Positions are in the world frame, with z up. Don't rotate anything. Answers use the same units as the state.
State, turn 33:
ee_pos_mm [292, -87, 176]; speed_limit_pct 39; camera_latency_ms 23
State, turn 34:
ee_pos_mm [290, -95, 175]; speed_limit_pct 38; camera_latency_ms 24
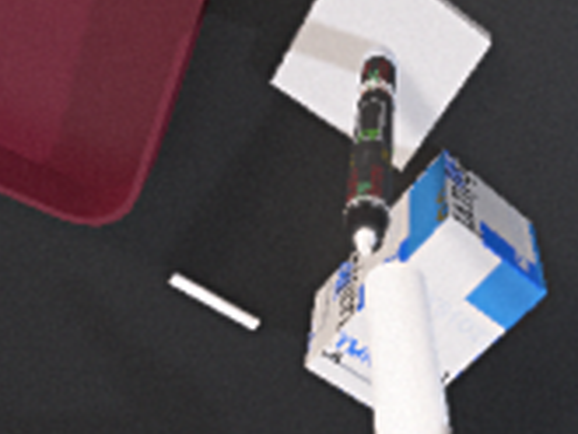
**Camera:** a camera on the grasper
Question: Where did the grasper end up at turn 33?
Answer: [292, -87, 176]
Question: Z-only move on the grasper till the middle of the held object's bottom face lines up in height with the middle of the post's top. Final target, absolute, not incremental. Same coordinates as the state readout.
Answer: [290, -95, 168]
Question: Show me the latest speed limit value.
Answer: 38%
